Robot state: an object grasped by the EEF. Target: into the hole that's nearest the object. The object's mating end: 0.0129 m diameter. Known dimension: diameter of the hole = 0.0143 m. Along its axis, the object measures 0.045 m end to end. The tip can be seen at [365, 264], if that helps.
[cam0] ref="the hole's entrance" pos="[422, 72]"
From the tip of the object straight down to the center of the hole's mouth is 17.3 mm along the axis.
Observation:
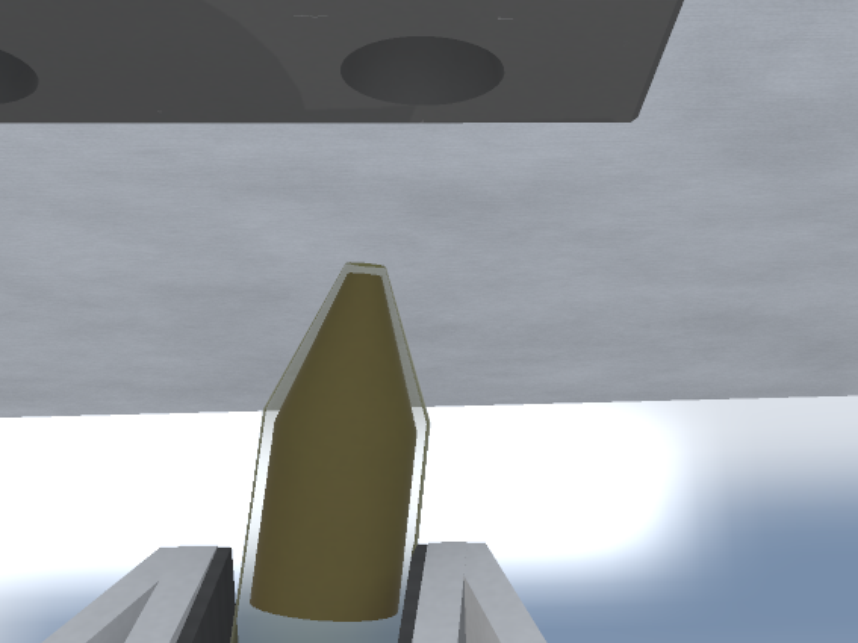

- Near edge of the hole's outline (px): [425, 36]
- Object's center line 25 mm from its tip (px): [324, 602]
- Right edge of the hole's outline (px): [504, 74]
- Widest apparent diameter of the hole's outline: 164 px
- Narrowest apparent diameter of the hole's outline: 69 px
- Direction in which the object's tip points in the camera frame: [0.09, -0.96, 0.27]
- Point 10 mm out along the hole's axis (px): [421, 181]
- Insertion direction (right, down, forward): [-0.03, -0.90, 0.43]
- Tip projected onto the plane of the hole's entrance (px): [371, 69]
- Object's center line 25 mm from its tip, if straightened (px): [355, 608]
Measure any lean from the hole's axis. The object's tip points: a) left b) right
b
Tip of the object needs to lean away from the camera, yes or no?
Yes
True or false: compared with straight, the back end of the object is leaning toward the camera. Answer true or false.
false
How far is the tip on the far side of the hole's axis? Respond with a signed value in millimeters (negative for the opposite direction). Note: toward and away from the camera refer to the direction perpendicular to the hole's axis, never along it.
-1
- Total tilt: 12°
